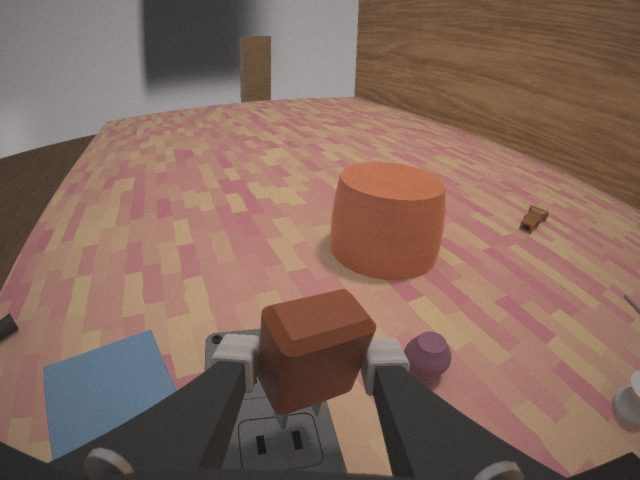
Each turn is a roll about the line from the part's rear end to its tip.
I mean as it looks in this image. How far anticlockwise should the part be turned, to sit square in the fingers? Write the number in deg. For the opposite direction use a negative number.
-28
